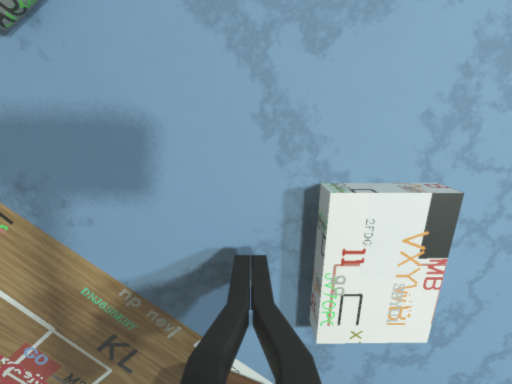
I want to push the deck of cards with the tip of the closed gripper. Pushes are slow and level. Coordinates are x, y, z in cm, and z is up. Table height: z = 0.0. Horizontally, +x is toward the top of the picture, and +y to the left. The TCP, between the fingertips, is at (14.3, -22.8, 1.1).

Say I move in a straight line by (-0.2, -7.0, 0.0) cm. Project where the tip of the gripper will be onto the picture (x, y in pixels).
(385, 269)

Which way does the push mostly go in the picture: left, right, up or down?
right

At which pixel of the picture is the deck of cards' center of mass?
(375, 265)

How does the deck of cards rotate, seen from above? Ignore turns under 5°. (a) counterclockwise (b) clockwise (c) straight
c

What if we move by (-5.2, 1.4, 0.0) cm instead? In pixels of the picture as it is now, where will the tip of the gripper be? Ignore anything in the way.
(226, 346)

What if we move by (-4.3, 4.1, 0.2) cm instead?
(176, 339)
